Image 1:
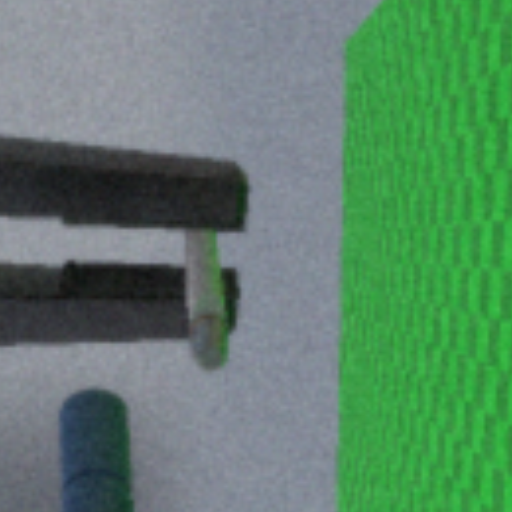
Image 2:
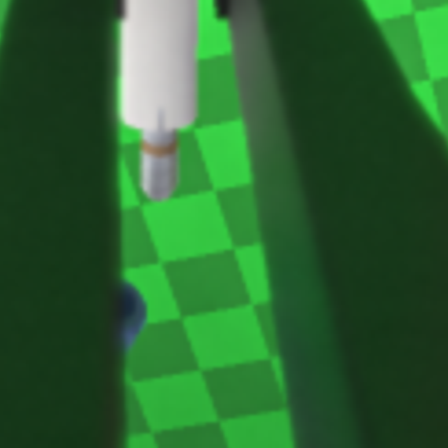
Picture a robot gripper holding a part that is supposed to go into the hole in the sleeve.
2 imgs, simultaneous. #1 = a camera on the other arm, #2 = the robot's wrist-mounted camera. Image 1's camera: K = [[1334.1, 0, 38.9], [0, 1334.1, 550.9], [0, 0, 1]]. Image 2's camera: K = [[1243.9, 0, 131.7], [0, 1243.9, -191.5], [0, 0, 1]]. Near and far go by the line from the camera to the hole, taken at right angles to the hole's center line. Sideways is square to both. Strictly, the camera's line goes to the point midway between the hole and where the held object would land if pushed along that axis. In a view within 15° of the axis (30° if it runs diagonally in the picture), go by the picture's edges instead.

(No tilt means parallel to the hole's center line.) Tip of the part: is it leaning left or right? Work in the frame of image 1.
Left.
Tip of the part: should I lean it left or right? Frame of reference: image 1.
Right.
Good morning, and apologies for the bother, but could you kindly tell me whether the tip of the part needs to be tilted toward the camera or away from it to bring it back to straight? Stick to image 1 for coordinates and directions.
Away
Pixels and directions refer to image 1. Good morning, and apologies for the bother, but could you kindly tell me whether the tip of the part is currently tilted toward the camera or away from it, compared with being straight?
Toward
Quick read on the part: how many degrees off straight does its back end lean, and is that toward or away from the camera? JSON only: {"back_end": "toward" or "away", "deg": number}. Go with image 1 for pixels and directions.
{"back_end": "away", "deg": 24}
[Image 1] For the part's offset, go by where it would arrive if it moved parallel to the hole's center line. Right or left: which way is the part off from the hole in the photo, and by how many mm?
Right, 13.0 mm
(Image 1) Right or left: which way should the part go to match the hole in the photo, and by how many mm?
Left, 13.0 mm
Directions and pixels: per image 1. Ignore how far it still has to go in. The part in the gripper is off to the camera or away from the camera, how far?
To the camera, 1.7 mm.
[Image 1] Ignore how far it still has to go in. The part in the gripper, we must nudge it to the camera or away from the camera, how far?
Away from the camera, 1.7 mm.
